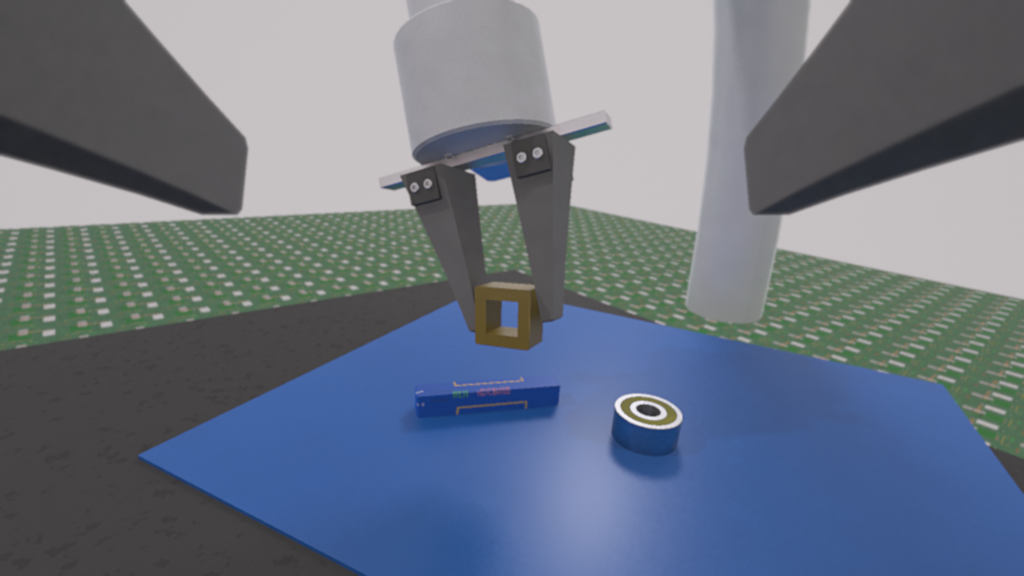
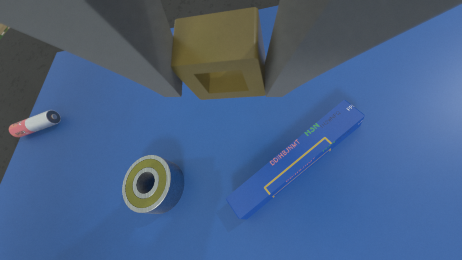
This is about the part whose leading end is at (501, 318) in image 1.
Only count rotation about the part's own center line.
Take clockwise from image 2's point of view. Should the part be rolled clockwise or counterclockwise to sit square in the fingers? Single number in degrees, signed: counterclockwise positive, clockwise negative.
-13
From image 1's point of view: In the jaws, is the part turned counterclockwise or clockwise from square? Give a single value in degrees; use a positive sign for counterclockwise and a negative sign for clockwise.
-13
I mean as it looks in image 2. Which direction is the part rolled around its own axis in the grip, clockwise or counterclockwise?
counterclockwise
